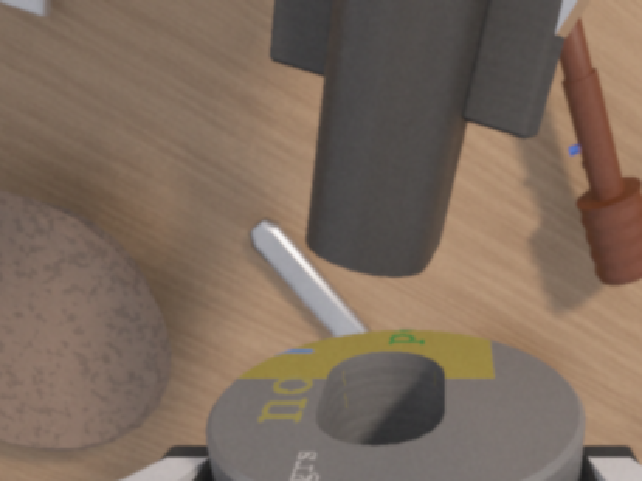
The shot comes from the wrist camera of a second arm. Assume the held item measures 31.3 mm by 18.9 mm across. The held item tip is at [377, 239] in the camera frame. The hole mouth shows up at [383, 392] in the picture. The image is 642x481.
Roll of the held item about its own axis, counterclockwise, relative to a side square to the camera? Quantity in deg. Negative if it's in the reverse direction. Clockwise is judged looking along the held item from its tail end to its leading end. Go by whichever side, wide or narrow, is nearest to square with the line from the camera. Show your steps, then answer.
Across its leading end, its midline runs from [320, 223] to [433, 255]
Square to the camera, that would run from [318, 226] to [434, 252]
So it's rolled about 10° clockwise
=> -10
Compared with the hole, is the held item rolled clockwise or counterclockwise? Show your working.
Across its leading end, its midline runs from [320, 223] to [433, 255]
Matched to the hole, that would run from [318, 225] to [434, 252]
So it's rolled about 9° clockwise
=> clockwise
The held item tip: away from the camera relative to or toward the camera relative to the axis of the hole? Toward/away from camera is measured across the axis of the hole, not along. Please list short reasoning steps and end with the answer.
Leading end at [377, 239], hole at [383, 392]
Gap along the axis ≈ 21.0 mm
Pushed straight in, it lands at [384, 358]
Its miss has a component of 33.8 px away from the camera
Scale that way ≈ 2.62 px/mm
Offset = 33.8 / 2.62 = 12.9 mm
=> away
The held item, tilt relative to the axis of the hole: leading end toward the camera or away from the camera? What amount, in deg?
away, 4°
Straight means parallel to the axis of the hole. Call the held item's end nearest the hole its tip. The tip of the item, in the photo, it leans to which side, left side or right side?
left
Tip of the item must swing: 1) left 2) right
2
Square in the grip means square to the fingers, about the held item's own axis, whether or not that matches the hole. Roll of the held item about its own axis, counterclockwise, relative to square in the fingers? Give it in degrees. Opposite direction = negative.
11
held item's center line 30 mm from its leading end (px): [414, 25]
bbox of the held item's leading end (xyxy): [305, 207, 440, 277]
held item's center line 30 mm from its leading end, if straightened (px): [364, 18]
